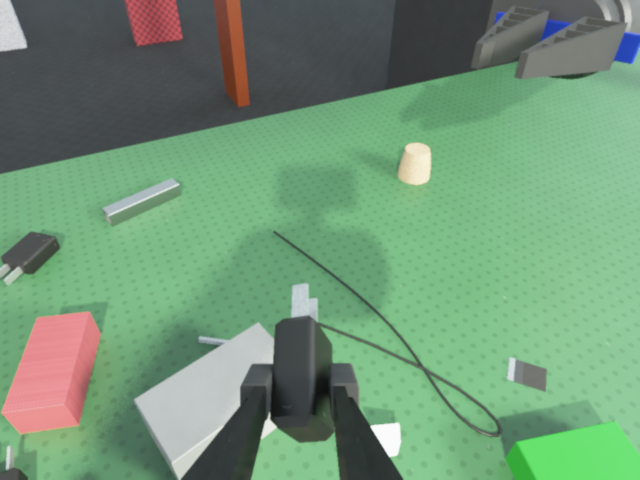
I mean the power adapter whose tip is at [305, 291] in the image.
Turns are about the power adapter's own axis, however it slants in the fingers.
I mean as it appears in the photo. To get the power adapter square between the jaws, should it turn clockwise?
yes
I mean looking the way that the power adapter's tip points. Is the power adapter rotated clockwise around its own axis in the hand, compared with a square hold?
no
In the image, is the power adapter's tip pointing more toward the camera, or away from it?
away
